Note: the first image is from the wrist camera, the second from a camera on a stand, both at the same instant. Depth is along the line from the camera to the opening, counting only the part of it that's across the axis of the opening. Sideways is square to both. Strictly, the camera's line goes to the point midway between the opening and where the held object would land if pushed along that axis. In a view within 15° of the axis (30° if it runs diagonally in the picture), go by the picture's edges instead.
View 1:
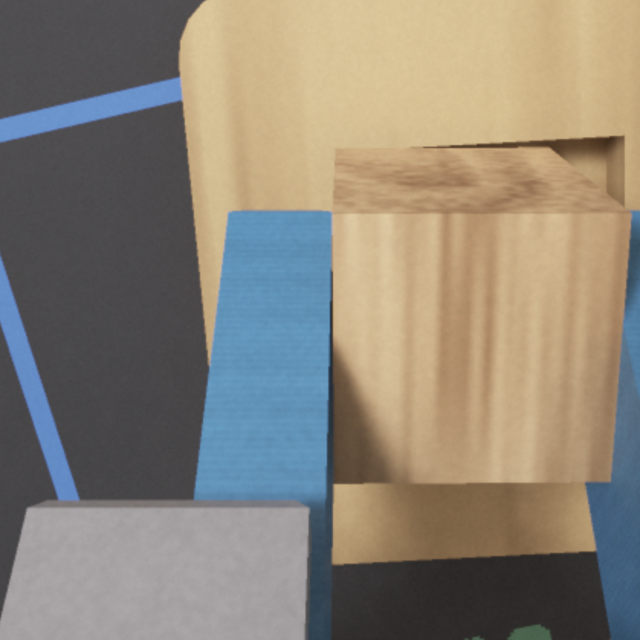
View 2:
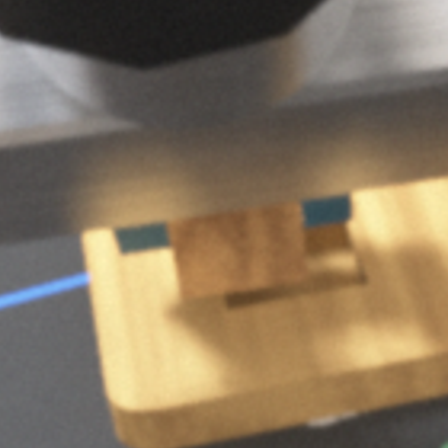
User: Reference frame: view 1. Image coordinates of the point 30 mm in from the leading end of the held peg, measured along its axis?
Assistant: [472, 340]
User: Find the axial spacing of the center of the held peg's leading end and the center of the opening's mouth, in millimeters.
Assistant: 2.4 mm
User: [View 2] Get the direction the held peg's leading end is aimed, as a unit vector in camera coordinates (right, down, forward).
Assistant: [0.00, 0.80, 0.61]
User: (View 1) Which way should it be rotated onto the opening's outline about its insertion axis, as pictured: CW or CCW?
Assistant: CCW
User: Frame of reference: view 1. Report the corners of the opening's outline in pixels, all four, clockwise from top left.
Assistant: [393, 148], [624, 135], [623, 353], [404, 365]
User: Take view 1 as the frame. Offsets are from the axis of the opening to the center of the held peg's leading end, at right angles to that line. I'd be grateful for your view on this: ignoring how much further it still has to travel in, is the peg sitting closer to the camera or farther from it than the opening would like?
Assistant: closer
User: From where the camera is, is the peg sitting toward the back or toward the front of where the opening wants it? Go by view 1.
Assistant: front
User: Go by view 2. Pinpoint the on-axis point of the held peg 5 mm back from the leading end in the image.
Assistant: [237, 234]
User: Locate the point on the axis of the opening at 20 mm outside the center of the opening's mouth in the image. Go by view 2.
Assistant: [274, 178]
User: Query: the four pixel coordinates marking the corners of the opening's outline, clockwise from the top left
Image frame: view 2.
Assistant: [209, 235], [345, 210], [368, 283], [227, 310]
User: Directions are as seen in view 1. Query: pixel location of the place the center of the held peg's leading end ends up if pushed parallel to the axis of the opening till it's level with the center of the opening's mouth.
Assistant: [438, 246]
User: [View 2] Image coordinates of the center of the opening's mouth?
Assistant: [287, 259]
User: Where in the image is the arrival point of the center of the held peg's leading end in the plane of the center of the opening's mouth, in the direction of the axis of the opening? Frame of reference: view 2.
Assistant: [242, 263]
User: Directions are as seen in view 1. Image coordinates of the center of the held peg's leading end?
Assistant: [440, 250]
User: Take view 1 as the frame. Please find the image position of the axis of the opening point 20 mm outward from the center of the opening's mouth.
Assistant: [541, 300]
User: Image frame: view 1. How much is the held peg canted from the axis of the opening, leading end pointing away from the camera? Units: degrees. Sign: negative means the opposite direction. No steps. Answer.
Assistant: -2
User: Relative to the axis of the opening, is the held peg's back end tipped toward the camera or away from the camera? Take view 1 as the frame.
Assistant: Away
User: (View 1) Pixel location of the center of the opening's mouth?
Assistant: [511, 253]
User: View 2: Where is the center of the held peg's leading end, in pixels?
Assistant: [240, 254]
